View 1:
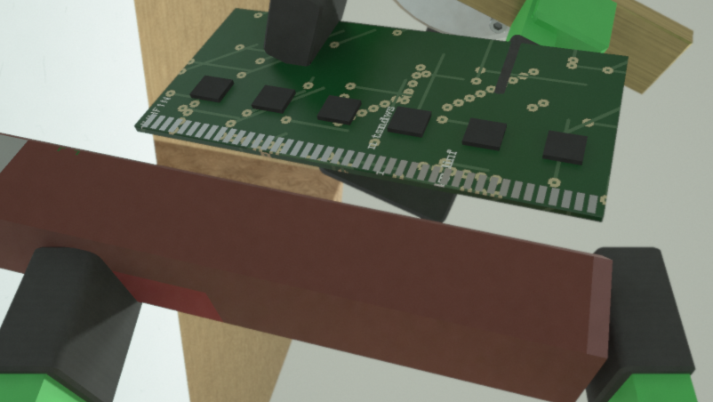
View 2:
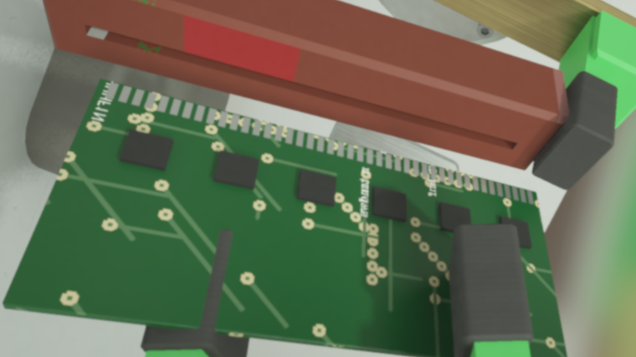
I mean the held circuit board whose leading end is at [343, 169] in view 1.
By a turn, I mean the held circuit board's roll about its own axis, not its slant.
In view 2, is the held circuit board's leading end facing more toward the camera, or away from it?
Away
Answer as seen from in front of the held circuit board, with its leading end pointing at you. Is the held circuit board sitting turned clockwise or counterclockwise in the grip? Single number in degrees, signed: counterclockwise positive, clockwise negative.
24
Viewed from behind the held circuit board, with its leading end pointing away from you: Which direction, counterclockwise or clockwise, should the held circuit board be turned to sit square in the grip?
Counterclockwise
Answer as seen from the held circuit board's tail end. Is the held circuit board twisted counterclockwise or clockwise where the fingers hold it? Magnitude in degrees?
24 degrees clockwise
